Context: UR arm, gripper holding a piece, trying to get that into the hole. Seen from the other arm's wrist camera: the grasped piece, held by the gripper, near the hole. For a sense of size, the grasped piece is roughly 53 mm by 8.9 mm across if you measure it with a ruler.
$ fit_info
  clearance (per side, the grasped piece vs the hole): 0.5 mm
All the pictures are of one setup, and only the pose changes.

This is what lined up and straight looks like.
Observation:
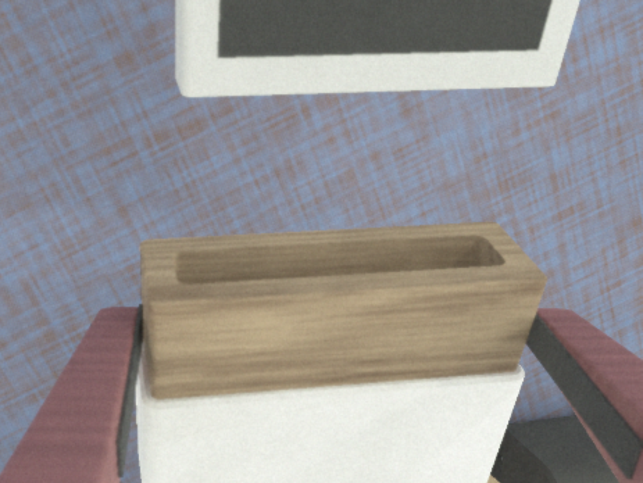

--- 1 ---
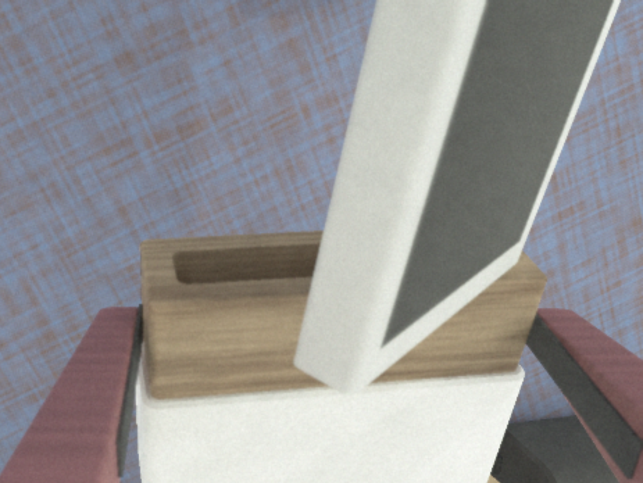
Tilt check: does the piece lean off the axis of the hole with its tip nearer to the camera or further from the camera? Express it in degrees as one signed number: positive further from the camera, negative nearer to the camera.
-4
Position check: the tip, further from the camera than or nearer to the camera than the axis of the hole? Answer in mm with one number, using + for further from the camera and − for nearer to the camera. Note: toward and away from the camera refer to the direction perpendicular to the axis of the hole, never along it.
-14

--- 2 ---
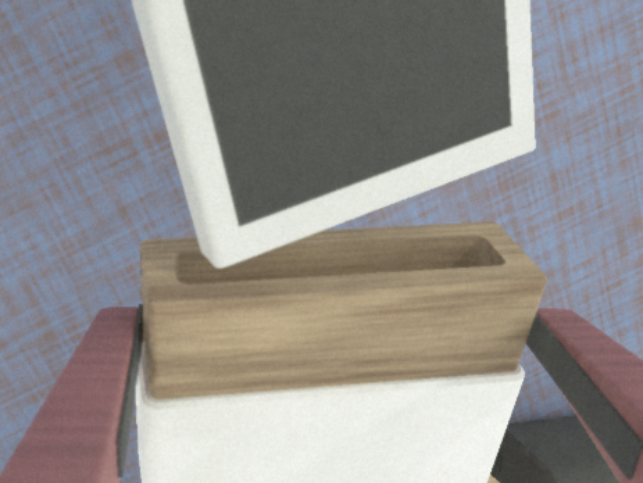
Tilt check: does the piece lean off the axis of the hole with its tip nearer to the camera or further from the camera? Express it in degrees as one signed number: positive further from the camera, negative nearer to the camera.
-3
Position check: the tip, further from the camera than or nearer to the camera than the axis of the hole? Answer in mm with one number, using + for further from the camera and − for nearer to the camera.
-1

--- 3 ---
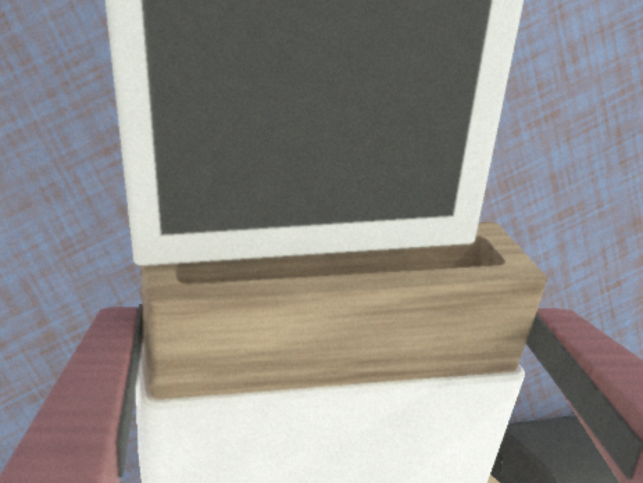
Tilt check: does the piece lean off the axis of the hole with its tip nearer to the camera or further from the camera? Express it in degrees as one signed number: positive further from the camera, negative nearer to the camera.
2
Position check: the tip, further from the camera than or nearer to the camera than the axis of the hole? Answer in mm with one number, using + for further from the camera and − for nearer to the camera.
-2

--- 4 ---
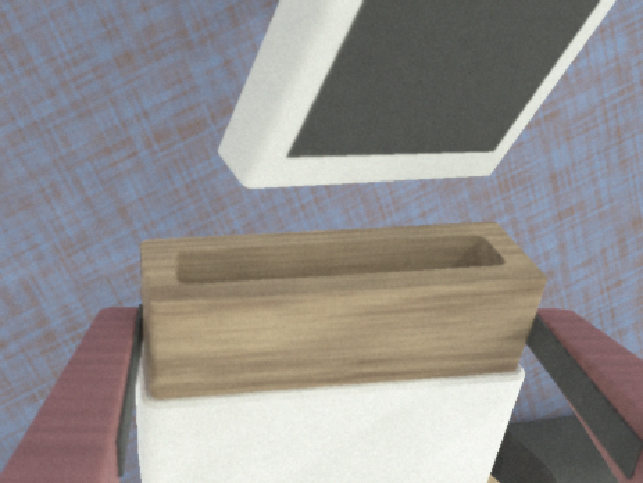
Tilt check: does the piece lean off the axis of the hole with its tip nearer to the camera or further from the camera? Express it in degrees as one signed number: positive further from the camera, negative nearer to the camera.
5
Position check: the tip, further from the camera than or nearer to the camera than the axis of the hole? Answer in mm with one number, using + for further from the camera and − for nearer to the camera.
5

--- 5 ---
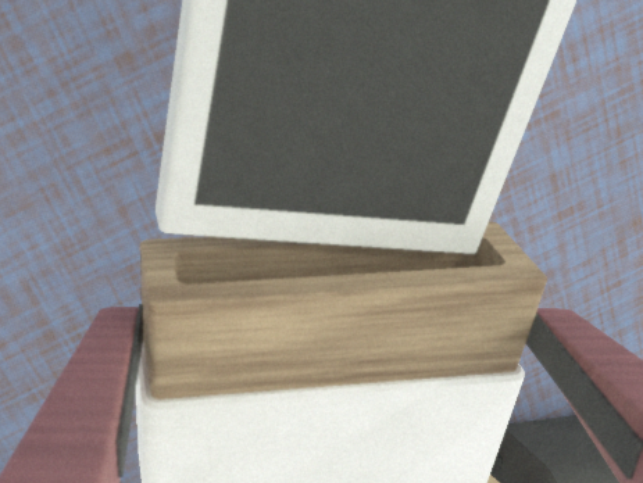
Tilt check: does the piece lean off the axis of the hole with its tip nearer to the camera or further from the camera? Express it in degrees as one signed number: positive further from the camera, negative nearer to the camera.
-4
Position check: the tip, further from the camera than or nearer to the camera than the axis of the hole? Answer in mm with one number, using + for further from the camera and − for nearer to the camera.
2

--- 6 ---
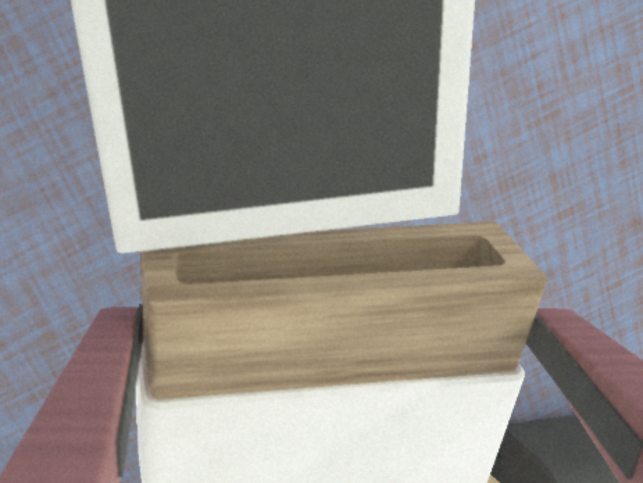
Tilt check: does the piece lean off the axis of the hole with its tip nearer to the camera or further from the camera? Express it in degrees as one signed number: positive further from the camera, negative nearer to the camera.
-3

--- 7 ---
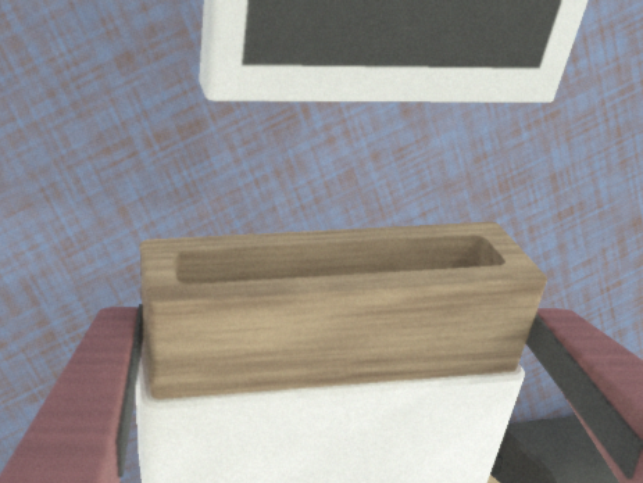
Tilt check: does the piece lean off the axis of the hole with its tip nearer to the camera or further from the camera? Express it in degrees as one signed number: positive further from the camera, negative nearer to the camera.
1
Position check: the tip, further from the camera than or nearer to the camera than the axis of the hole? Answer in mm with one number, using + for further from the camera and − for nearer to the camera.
7
